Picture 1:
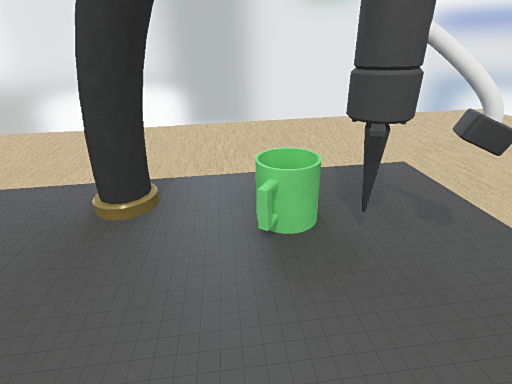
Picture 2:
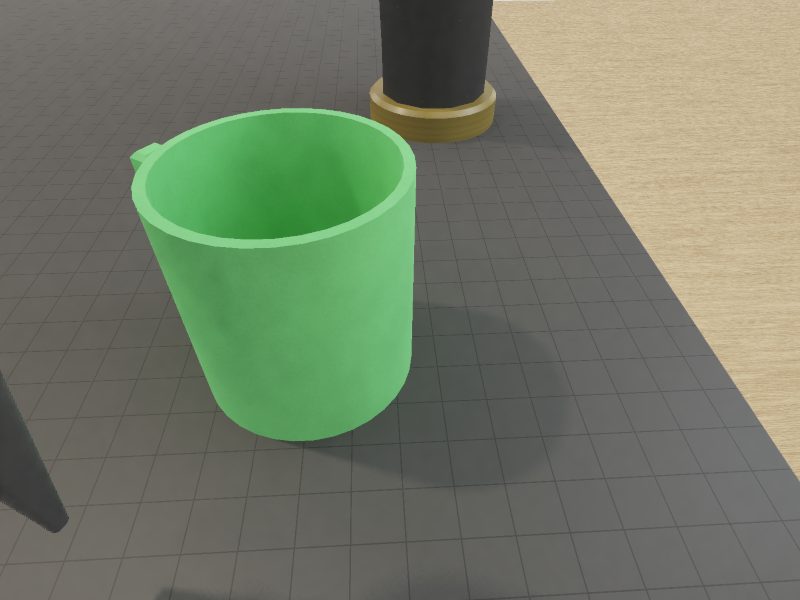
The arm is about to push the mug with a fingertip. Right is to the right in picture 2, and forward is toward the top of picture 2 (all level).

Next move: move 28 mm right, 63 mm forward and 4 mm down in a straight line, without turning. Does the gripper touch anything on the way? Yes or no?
Yes
